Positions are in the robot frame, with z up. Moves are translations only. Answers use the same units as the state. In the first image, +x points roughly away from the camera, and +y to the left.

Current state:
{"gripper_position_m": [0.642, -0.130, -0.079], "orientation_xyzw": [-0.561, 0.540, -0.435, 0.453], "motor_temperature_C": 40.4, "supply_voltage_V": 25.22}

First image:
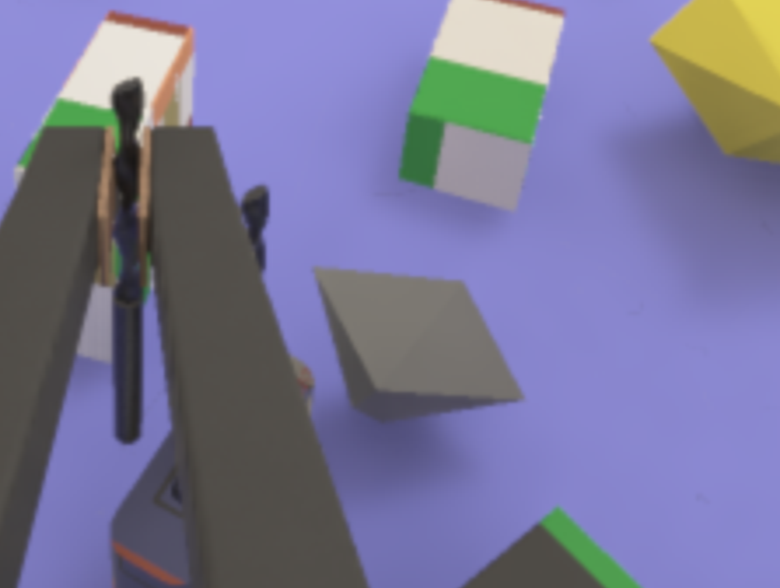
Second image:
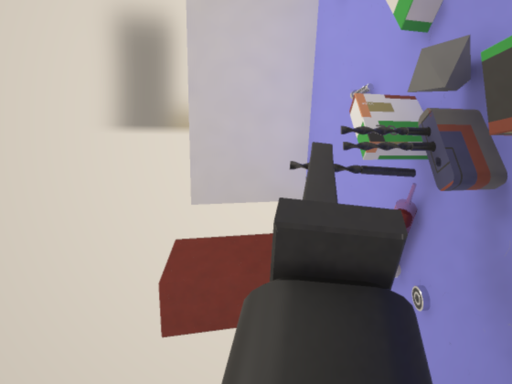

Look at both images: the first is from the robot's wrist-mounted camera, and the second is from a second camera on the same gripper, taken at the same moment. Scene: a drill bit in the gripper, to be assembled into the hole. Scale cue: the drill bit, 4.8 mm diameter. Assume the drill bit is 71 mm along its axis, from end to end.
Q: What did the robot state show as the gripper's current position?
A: [0.642, -0.130, -0.079]
